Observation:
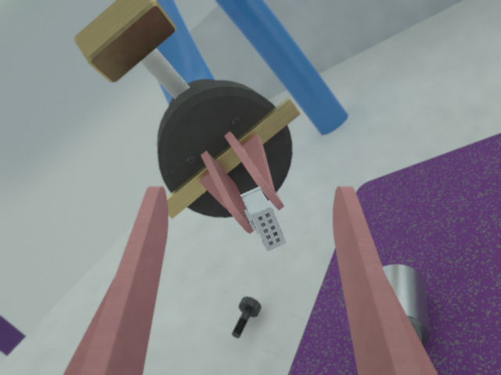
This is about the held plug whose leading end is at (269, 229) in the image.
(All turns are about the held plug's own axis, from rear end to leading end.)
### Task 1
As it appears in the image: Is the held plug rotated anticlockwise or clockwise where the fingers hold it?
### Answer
Clockwise
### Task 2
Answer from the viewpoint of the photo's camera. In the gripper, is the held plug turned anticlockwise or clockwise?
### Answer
Clockwise
